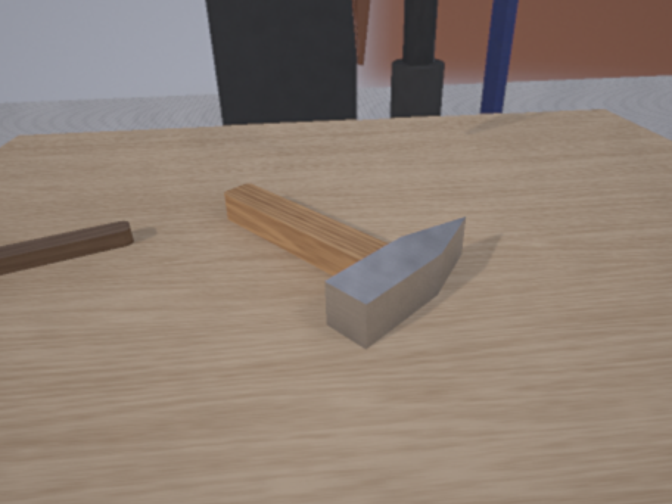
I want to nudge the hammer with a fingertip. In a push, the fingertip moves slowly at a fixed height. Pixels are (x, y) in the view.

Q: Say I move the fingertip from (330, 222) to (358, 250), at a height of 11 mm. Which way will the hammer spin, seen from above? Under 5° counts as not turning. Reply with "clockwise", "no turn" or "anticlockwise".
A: anticlockwise
